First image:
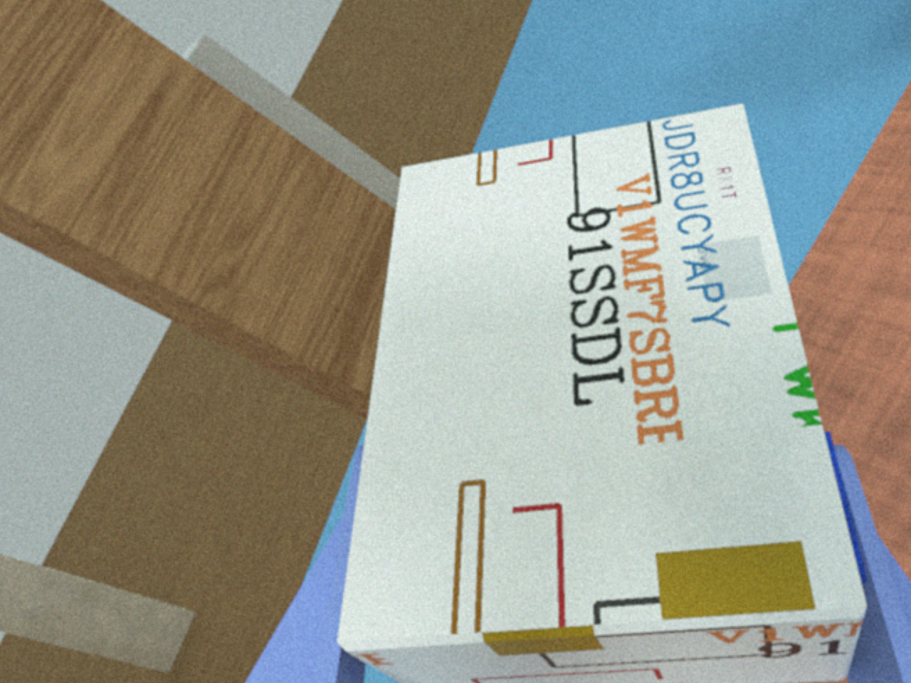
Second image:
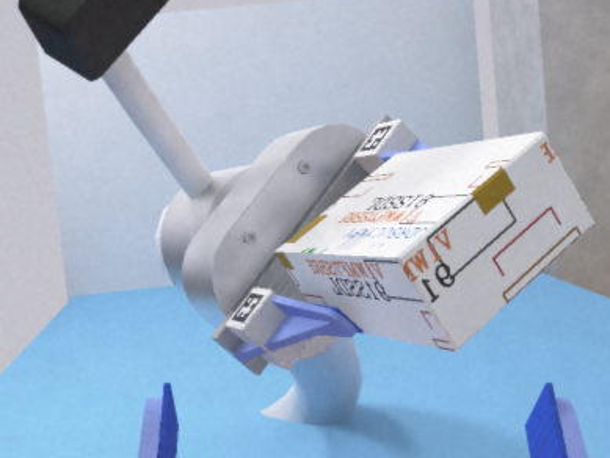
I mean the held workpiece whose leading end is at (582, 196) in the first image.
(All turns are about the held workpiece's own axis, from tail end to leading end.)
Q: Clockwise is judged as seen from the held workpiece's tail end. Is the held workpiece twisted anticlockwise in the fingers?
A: Yes
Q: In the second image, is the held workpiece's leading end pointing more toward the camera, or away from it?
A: Toward
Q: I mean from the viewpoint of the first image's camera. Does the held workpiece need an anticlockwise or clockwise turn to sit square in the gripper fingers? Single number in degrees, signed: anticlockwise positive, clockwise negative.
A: -14
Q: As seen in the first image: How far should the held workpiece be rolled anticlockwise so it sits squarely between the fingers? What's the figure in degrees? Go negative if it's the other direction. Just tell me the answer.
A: -14
